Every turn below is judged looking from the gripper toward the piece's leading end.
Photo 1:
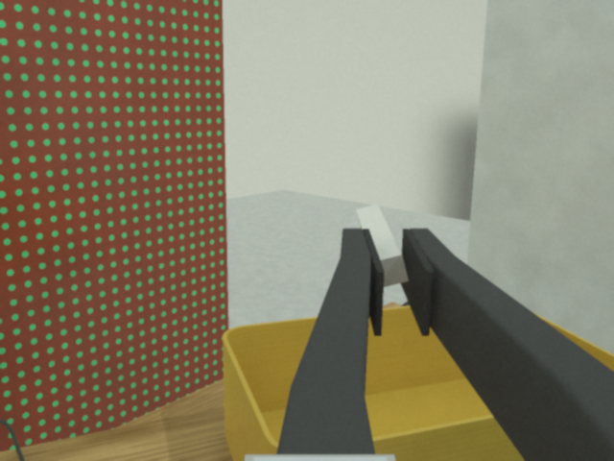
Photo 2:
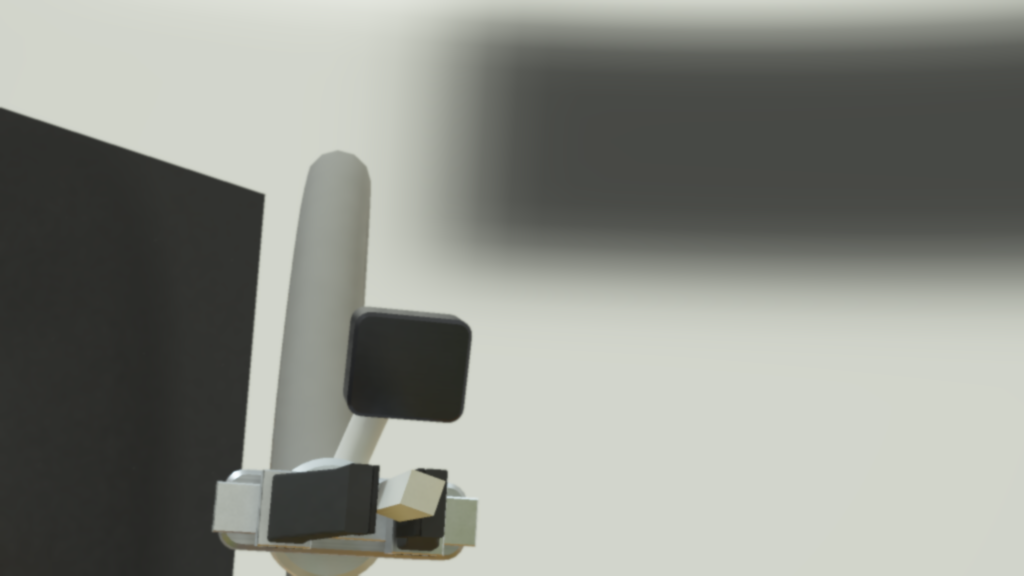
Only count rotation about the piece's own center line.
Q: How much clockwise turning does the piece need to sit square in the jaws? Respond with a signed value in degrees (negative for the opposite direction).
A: 16
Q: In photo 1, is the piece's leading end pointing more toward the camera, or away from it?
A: away
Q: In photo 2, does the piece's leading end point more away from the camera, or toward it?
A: toward
